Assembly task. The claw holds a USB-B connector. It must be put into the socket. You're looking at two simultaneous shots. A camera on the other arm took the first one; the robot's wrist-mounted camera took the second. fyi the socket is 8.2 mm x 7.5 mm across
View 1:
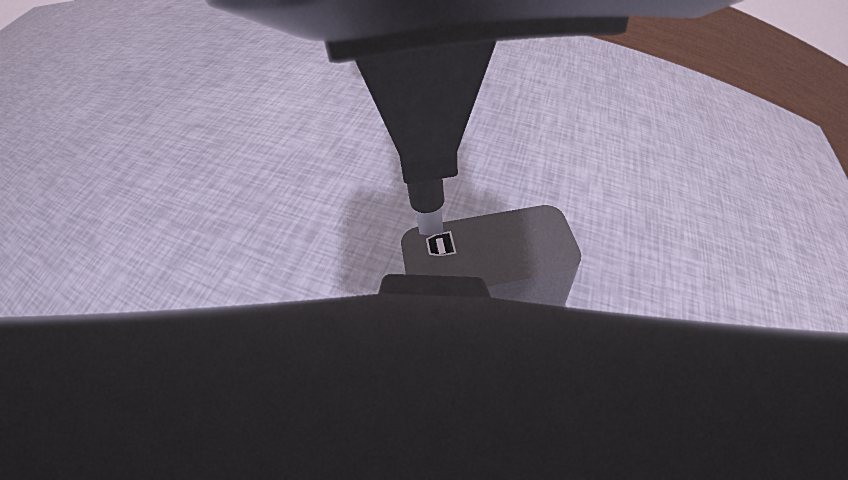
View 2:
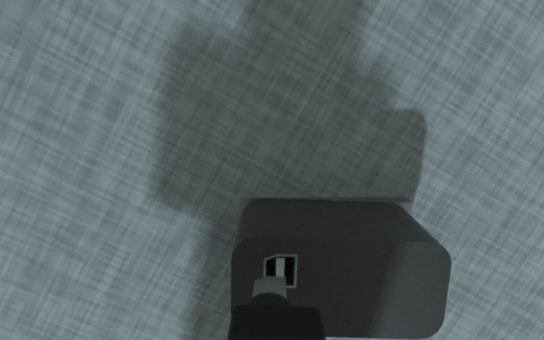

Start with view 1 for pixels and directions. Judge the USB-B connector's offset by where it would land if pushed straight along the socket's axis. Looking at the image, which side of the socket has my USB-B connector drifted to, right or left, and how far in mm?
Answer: Left, 2.7 mm

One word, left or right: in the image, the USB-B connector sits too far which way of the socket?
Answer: left

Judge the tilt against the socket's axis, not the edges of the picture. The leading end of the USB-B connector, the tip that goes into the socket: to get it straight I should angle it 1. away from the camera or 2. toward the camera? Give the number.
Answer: 1
